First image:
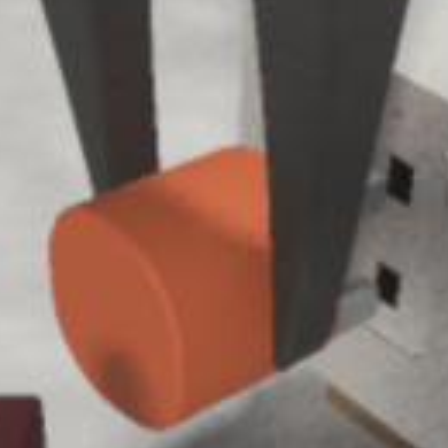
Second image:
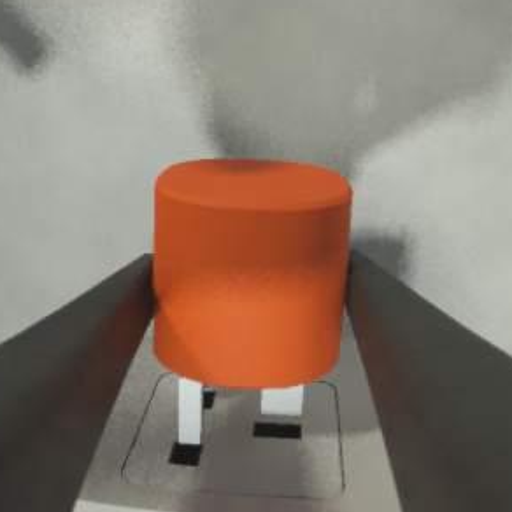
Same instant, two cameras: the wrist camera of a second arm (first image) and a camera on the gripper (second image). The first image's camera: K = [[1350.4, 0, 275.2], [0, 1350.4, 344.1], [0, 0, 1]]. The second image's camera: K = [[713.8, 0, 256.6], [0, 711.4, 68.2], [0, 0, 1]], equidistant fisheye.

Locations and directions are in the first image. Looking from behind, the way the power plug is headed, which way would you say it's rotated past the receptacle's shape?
Counterclockwise.
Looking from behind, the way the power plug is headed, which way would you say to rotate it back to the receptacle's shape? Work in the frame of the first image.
Clockwise.
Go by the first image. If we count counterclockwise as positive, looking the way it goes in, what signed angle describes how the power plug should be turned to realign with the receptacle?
-2°
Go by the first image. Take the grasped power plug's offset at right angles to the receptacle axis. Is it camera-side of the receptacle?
No.
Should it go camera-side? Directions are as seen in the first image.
Yes.
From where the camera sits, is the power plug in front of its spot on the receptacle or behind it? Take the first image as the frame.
behind
